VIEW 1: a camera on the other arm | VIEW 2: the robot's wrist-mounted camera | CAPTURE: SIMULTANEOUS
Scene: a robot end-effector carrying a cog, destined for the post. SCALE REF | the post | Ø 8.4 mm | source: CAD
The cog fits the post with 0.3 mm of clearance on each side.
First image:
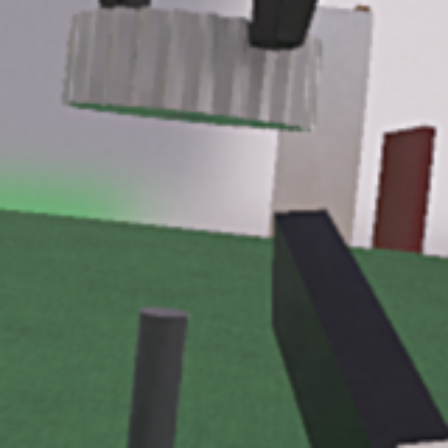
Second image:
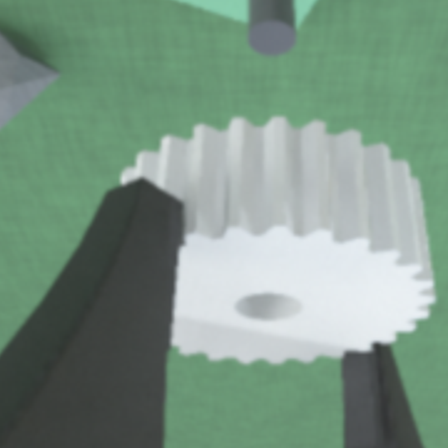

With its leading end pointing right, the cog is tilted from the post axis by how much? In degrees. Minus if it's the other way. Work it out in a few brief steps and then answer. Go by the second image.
Leading end at (269, 208)
10 mm back along its center line: (268, 272)
If it were straight, that would be at (269, 272)
The difference has a component of 0.7 px left
At about 7.43 px/mm, that's 0.7 / 7.43 = 0.1 mm
Its tail end leans asin(0.1 / 10) = 1° that way, so its leading end points right
Final answer: 1
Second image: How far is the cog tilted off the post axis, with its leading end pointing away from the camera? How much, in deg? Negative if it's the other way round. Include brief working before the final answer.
Leading end at (269, 208)
10 mm back along its center line: (268, 272)
If it were straight, that would be at (269, 272)
The difference has a component of 0.5 px away from the camera
At about 3.39 px/mm, that's 0.5 / 3.39 = 0.1 mm
Its tail end leans asin(0.1 / 10) = 1° that way, so its leading end points toward the camera
Final answer: -1
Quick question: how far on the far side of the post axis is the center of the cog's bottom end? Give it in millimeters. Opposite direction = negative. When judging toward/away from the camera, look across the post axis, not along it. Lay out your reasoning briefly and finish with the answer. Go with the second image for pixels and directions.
The second image: leading end at (269, 208), post at (272, 38)
The first image: leading end at (187, 117), post at (164, 312)
Let g be the gap along the axis, d the offset away from the second image's camera, and s the offset to the right in the second image
s ≈ -0.7 mm
In the second image it looks 24.1 mm out along the axis: 0.71 g + 0.7 d = 24.1
In the first image it looks 33.0 mm out along the axis: 0.98 g + 0.17 d + 0.01 s = 33.0
Solving: g = 33.6 mm, d = 0.3 mm
Final answer: 0.3
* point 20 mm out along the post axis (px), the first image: (175, 195)
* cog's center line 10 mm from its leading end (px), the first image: (193, 58)
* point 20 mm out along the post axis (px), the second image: (273, 131)
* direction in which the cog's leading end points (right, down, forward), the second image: [0.00, -0.80, 0.61]
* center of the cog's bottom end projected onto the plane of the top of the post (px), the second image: (267, 41)
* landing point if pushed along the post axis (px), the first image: (168, 312)
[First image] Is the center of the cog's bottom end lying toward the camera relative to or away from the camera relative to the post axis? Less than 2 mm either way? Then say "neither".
neither
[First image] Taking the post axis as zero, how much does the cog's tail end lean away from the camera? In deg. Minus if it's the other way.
1
